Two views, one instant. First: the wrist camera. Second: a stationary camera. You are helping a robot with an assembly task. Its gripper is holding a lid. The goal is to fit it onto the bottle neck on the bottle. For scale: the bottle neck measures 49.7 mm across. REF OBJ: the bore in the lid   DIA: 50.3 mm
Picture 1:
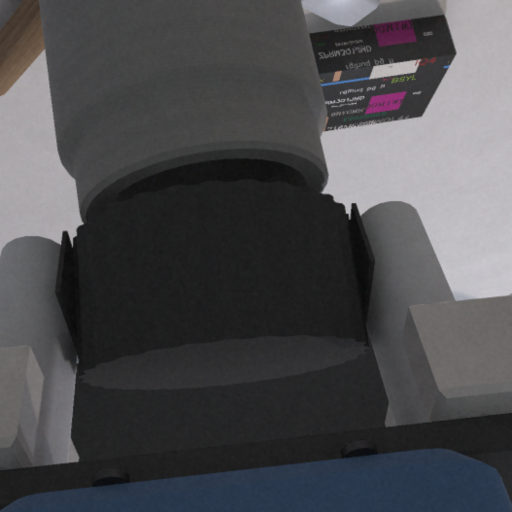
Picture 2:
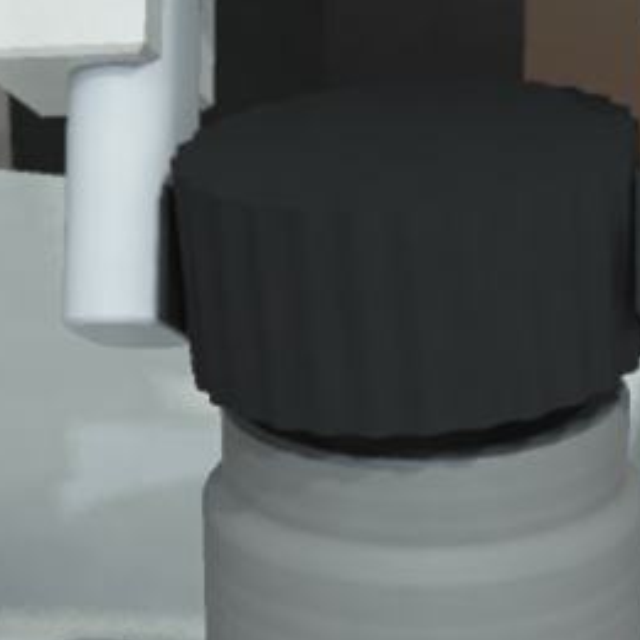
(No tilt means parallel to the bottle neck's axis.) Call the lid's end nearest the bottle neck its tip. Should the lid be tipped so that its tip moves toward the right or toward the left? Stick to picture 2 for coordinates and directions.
Its tip should move toward the left.
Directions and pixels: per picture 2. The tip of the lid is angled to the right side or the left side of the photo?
It is angled to the right side.
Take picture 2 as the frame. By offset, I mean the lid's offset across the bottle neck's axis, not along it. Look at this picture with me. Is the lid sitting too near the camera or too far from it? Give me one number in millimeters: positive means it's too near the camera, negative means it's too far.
+3.2 mm
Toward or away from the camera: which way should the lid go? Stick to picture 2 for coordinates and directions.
Away from the camera
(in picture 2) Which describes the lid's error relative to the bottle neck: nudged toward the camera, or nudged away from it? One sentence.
It's nudged toward the camera.
